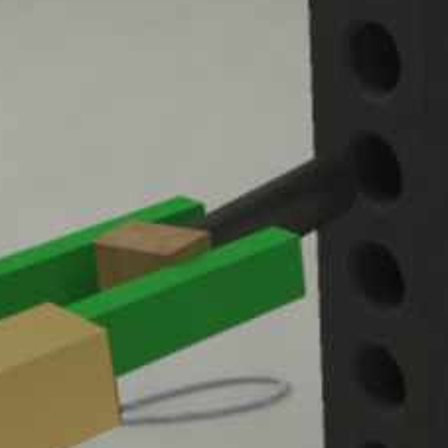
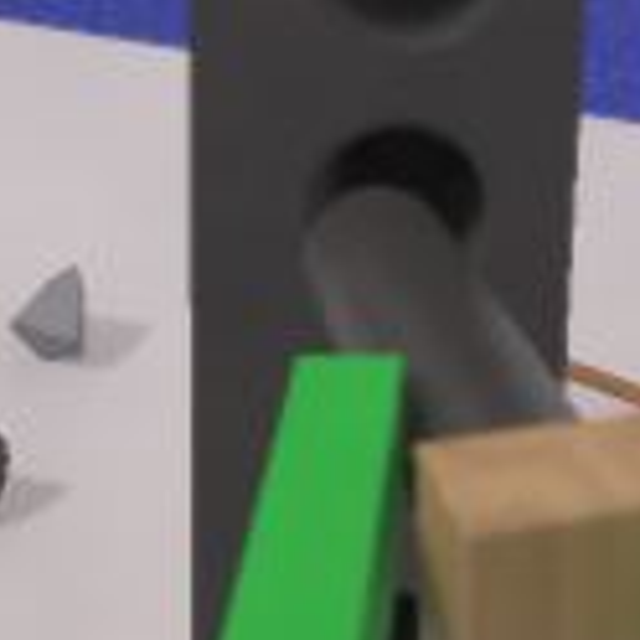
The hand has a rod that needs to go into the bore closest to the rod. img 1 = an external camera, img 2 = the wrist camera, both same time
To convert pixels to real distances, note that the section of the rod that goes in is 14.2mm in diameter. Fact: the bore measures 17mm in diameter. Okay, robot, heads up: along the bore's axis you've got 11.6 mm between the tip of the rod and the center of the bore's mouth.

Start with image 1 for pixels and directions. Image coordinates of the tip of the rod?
(329, 185)
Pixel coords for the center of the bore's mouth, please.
(372, 172)
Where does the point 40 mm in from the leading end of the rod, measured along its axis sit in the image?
(224, 243)
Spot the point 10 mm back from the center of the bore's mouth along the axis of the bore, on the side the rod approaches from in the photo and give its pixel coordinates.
(340, 183)
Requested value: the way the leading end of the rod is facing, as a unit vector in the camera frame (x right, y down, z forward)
[0.49, -0.26, 0.83]
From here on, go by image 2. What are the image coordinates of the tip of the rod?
(374, 256)
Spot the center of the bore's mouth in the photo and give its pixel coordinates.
(401, 209)
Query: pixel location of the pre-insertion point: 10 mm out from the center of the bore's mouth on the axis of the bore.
(393, 246)
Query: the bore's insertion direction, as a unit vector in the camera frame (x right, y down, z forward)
[-0.01, -0.28, 0.96]
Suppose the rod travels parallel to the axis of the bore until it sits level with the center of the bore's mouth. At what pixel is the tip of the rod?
(384, 213)
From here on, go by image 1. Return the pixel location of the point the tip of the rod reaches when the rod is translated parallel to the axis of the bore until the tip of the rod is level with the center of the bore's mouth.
(367, 172)
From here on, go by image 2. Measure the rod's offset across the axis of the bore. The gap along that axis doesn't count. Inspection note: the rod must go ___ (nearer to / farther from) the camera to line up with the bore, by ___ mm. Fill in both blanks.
Nearer to, 1 mm
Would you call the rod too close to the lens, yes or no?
No
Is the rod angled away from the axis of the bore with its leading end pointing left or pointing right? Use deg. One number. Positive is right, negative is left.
-17
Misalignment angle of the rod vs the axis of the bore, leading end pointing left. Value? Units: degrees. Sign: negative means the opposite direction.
17
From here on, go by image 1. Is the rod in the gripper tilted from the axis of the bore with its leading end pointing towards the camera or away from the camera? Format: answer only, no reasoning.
Away
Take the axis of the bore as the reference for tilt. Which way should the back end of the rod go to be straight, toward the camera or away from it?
Away from the camera, by 16°.
